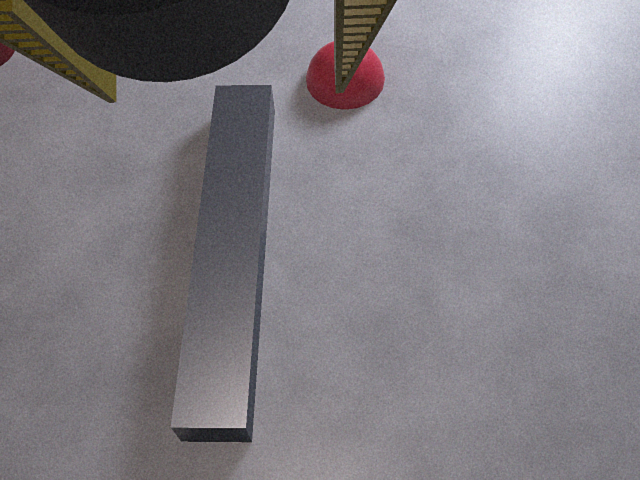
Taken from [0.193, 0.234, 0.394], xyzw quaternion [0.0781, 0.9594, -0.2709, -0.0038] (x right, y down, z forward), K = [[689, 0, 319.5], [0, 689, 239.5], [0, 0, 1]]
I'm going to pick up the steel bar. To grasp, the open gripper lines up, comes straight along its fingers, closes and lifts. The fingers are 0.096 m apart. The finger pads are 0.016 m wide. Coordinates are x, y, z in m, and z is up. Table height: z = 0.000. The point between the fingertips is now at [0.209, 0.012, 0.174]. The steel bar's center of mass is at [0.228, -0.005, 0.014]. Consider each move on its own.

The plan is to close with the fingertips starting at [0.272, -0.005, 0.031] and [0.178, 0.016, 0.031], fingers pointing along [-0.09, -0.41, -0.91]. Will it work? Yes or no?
No

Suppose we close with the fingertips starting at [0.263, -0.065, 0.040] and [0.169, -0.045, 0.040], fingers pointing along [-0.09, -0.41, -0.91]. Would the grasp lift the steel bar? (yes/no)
no
